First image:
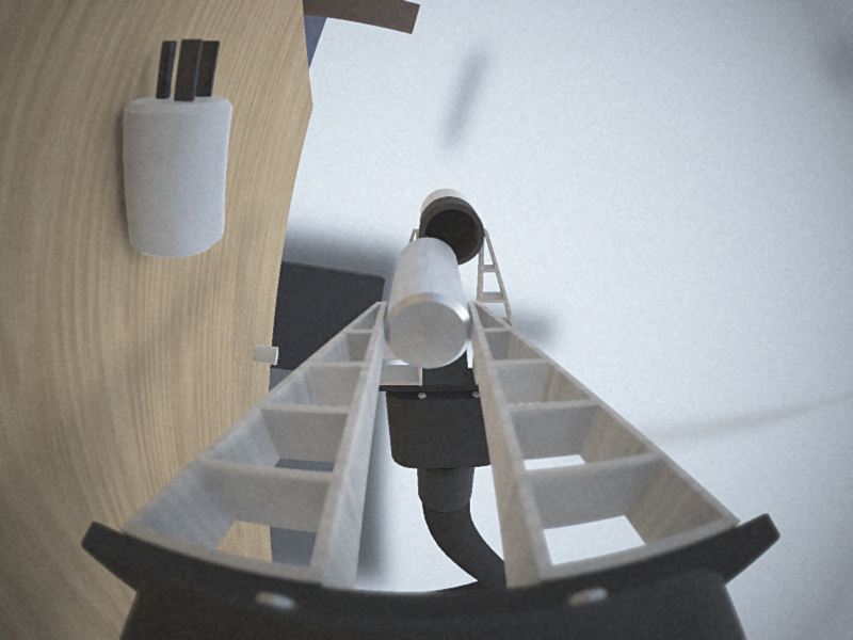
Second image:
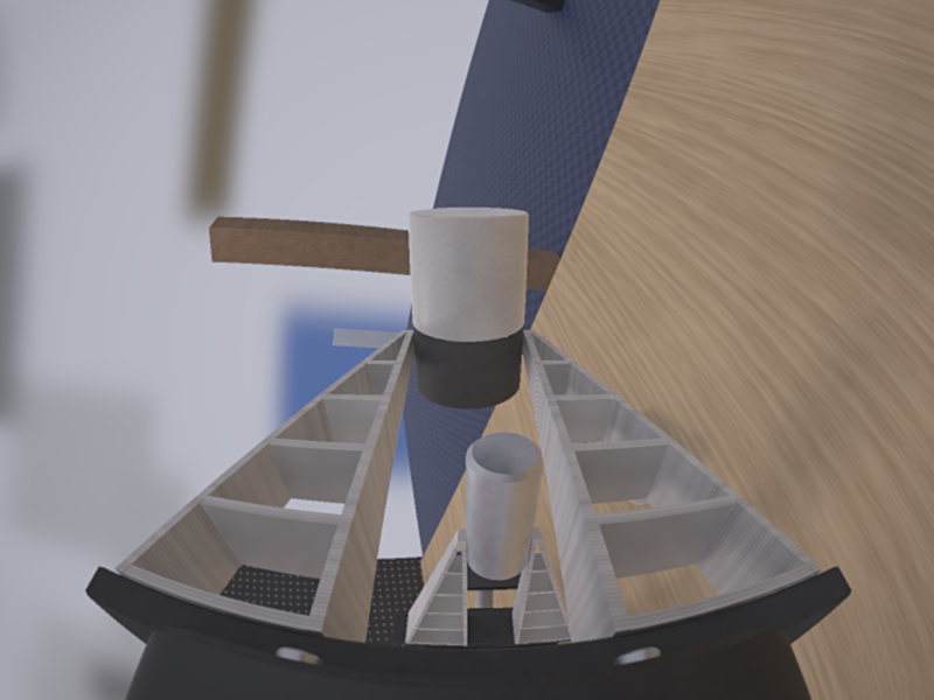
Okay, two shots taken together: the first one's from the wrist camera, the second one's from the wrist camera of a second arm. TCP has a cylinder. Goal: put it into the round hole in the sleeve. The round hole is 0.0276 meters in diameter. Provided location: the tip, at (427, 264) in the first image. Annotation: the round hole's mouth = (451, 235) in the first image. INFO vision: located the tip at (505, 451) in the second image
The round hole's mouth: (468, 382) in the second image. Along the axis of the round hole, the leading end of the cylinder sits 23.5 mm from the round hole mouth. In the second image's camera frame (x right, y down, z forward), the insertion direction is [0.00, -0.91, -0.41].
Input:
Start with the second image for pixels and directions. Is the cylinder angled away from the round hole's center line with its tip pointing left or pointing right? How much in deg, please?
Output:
0°
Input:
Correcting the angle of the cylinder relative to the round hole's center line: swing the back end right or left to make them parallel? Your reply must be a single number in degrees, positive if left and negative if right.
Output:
0
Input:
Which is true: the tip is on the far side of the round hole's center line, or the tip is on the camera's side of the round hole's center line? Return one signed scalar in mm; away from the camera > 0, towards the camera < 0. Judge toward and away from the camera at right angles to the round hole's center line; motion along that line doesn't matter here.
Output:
-6.6
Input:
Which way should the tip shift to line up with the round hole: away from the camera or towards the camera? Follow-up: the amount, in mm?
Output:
away, 6.6 mm
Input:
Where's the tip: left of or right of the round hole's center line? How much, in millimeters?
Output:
right, 13.1 mm
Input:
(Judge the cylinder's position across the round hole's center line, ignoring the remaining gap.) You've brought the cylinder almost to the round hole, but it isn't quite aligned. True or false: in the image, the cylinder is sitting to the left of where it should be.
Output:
False
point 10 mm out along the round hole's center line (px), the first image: (453, 241)
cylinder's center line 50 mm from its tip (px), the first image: (427, 317)
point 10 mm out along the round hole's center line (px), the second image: (468, 407)
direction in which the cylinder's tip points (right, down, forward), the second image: [0.00, -0.91, -0.41]
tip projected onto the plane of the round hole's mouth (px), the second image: (509, 393)
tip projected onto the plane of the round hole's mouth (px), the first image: (427, 249)
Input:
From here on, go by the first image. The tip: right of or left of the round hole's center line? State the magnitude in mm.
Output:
left, 13.5 mm
